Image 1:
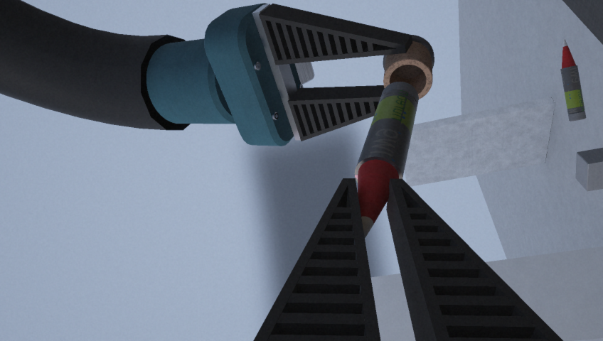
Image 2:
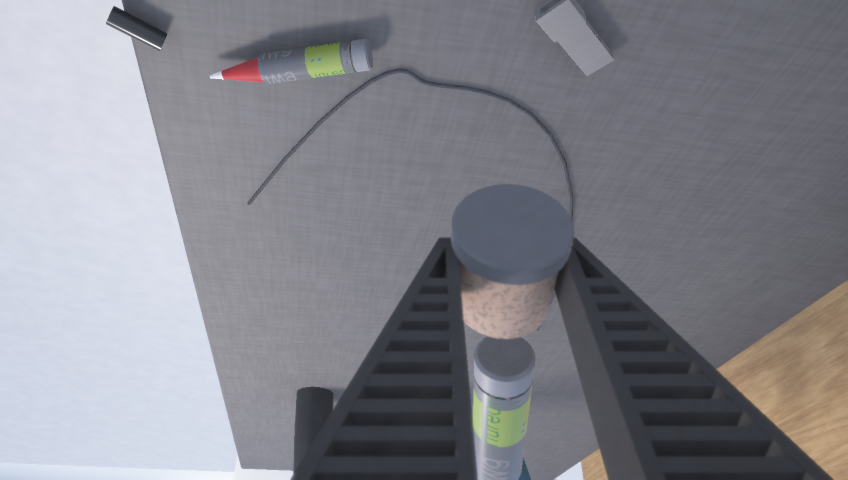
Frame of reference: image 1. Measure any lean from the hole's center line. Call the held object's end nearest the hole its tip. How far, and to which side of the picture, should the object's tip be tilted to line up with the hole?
5.6° to the left
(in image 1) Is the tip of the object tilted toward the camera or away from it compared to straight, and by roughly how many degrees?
Away from the camera, 1.6°
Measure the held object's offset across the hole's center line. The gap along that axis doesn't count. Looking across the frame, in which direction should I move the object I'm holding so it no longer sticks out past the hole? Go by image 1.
To the right.
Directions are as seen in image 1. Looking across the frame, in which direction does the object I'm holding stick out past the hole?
To the left.
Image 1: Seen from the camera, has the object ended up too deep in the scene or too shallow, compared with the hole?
Too shallow
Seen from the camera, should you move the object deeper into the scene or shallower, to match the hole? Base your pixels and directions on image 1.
Deeper
